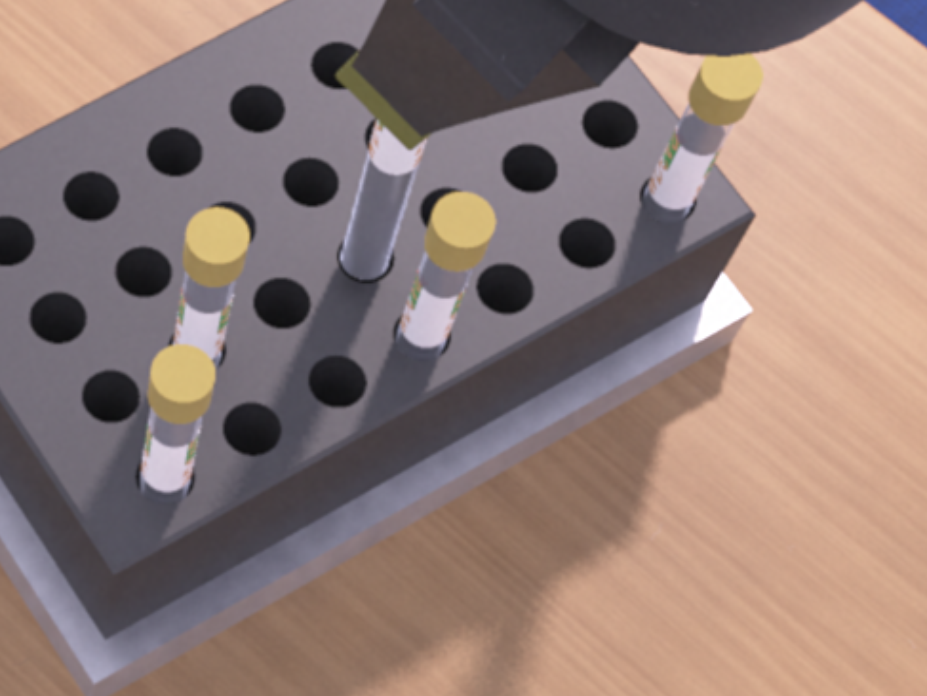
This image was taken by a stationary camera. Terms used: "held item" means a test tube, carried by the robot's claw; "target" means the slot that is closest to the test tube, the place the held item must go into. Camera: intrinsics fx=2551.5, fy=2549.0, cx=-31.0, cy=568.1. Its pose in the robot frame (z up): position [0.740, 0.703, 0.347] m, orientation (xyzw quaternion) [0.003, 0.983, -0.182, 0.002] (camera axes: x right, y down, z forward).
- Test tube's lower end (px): (364, 260)
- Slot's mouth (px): (365, 257)
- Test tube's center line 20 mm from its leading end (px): (377, 215)
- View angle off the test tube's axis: 29°
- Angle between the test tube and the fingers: 17°
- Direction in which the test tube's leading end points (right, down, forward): [0.01, 0.36, 0.93]
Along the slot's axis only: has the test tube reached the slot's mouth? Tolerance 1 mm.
No
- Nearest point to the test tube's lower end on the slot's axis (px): (367, 251)
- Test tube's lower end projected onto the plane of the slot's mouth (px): (362, 267)
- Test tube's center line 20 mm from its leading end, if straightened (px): (377, 216)
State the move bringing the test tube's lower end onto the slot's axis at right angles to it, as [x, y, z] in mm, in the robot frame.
[-0.9, -2.3, 0.0]
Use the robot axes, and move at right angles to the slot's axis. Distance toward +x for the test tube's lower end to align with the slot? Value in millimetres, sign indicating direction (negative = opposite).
-1
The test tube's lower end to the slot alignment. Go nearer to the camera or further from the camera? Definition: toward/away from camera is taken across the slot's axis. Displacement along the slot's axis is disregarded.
Further
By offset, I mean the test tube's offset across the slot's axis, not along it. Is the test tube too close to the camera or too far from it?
Too close
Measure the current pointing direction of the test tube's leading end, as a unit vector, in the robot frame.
[0.00, 0.01, -1.00]
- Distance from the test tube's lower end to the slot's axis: 3 mm
